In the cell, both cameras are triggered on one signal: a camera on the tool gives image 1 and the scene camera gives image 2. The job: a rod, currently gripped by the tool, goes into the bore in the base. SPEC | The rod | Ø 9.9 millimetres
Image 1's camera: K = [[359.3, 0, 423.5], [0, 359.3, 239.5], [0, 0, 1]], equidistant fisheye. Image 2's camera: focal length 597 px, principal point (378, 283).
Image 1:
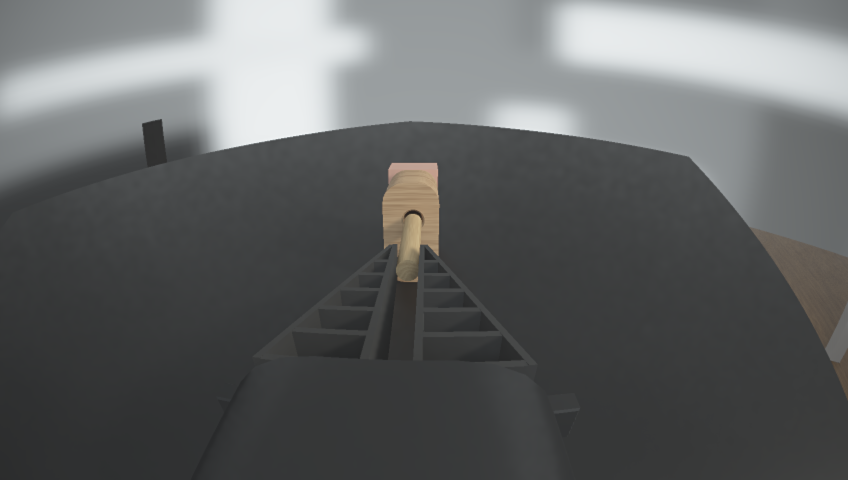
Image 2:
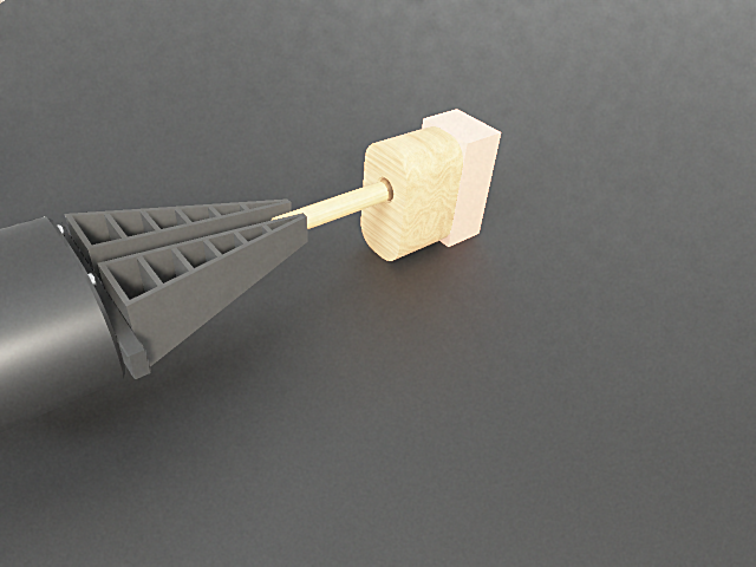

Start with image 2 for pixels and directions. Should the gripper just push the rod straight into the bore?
Yes. It's lined up and straight, so push it straight in.
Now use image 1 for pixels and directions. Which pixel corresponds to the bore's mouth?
(412, 220)
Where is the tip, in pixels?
(412, 222)
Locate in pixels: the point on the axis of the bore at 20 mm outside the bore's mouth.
(411, 233)
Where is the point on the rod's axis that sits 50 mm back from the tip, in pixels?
(408, 260)
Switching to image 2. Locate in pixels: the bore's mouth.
(385, 190)
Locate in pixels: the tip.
(381, 191)
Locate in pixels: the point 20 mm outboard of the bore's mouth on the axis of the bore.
(352, 201)
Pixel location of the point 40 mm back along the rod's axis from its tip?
(313, 215)
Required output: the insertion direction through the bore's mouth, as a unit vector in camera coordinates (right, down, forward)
[0.78, -0.35, 0.51]
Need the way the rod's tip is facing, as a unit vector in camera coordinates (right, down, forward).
[0.78, -0.35, 0.51]
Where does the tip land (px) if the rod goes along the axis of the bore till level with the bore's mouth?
(385, 190)
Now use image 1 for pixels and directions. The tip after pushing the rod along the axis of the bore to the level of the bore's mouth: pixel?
(413, 221)
